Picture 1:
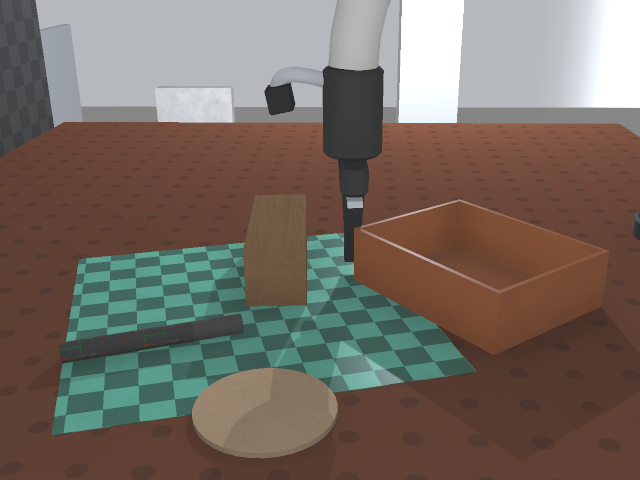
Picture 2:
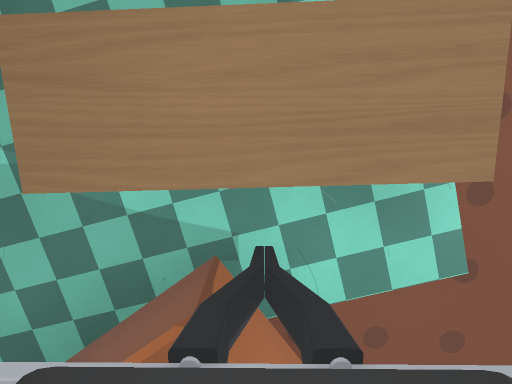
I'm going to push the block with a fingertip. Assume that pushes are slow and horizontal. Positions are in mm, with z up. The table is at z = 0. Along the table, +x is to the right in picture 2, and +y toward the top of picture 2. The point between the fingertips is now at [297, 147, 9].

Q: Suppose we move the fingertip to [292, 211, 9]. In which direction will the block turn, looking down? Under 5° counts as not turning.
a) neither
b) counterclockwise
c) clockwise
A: a

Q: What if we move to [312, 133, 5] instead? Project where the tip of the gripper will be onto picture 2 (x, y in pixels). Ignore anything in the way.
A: [294, 283]
